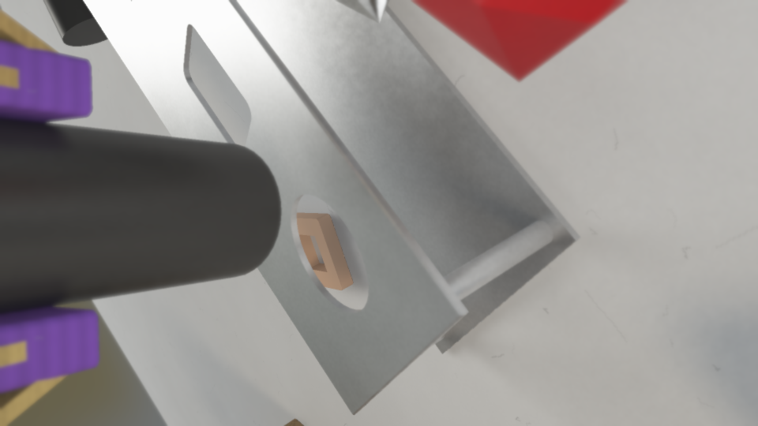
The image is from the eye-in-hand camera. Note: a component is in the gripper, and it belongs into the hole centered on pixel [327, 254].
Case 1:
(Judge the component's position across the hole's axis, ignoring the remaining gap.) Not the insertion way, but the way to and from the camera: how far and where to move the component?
3.0 mm closer to the camera
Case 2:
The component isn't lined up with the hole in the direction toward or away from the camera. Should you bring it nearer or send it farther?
Nearer
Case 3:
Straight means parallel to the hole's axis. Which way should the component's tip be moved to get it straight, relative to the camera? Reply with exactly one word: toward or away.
toward
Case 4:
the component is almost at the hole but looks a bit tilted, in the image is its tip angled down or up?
its tip is angled down.
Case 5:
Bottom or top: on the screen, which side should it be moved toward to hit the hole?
bottom
